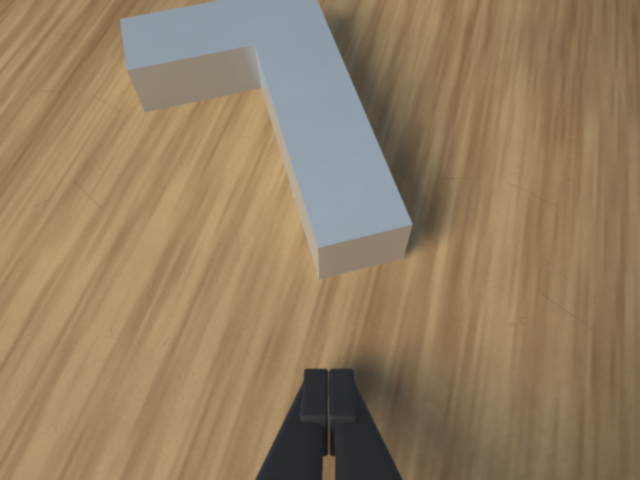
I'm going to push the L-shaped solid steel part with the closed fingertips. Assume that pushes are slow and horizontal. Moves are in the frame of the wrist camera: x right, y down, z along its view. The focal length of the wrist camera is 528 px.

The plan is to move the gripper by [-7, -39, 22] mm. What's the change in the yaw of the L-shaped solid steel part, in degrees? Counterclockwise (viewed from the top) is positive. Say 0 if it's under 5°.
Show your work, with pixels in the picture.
The push goes from [328, 386] to [303, 231].
In the picture, it goes mostly up.
The center of mass is at [277, 97]. Projected to the push's height, it's at [278, 104].
The push's line passes through the center of mass.
Pushing up, through the center of mass, slides it with almost no turn.
Answer: 0
